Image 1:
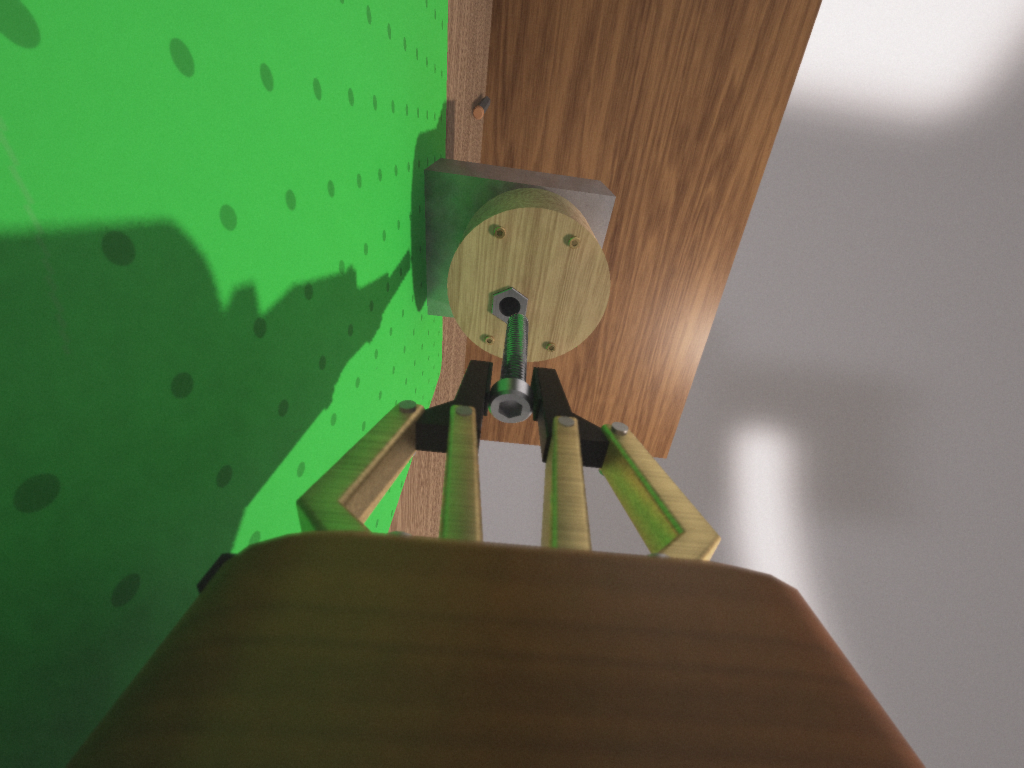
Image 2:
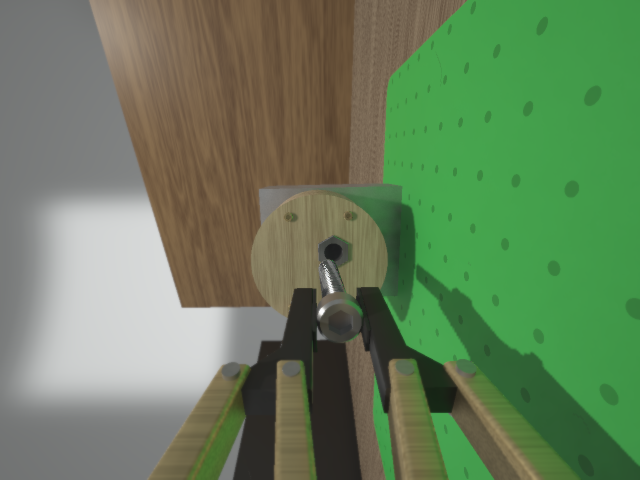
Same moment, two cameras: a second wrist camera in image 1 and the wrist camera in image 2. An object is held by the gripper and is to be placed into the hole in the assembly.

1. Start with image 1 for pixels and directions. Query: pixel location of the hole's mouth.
(509, 306)
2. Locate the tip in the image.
(518, 322)
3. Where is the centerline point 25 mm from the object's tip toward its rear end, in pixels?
(515, 352)
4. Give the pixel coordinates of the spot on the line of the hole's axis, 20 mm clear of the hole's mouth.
(508, 325)
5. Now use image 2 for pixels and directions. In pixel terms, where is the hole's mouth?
(333, 252)
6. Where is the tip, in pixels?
(327, 268)
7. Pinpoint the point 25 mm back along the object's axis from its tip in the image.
(331, 285)
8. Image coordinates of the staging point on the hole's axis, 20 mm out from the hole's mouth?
(335, 262)
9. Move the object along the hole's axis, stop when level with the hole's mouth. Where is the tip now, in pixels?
(326, 257)
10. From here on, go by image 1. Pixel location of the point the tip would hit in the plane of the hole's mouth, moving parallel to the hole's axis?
(518, 303)
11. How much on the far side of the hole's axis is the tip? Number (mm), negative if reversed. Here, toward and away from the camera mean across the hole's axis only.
-2.3
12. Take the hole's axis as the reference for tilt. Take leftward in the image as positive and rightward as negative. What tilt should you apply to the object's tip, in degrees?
2°
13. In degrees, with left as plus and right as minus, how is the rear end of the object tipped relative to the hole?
+2°
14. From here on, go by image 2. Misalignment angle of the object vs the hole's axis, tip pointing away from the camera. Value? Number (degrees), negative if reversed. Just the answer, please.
1
